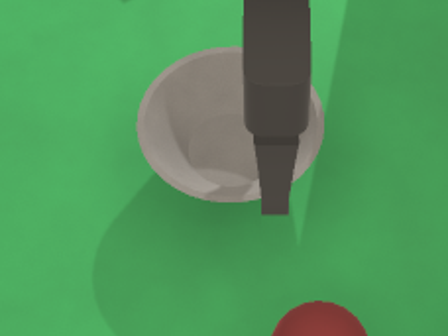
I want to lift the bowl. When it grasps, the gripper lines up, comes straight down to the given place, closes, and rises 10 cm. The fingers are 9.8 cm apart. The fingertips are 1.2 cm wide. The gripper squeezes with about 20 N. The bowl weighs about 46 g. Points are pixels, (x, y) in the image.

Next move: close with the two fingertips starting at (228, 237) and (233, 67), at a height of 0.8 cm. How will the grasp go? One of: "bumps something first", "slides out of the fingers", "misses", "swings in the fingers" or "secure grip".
secure grip
